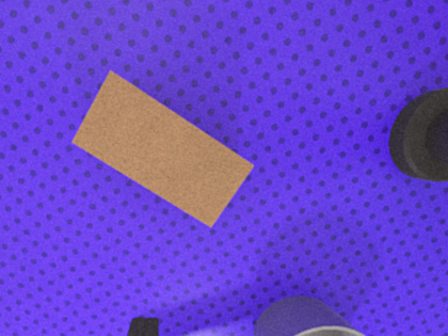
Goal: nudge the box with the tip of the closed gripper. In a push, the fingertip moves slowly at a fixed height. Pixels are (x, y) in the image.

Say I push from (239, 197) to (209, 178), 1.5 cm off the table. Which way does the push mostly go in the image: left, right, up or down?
left

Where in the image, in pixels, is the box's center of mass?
(165, 152)

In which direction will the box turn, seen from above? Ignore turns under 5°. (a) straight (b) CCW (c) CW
a
